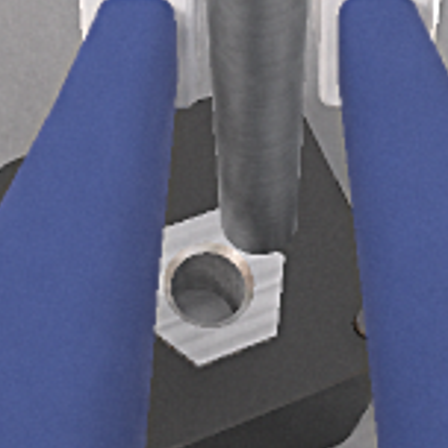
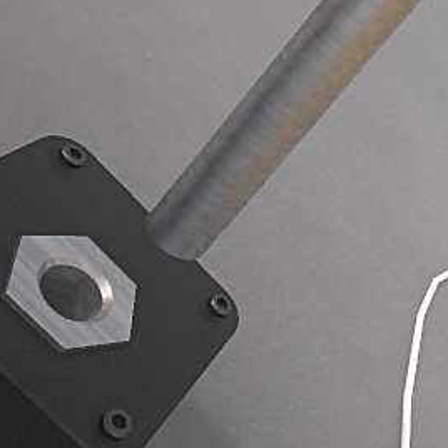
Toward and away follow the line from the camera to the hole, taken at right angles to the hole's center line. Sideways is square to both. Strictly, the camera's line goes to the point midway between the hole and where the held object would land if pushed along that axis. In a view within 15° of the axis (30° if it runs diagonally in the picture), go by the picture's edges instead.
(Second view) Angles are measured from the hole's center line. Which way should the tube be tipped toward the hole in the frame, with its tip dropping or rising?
rising
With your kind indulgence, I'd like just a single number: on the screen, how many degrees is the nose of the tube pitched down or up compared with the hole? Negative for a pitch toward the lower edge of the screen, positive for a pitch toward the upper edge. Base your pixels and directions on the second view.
-7.9°
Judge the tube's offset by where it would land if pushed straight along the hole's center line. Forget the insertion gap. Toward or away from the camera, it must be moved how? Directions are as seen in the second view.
Away from the camera
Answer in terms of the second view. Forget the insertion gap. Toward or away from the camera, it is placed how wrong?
Too much toward the camera
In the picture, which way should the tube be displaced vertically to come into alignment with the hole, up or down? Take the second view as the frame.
Up
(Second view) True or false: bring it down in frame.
False
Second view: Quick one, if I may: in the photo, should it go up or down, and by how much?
Up, 3.5 mm
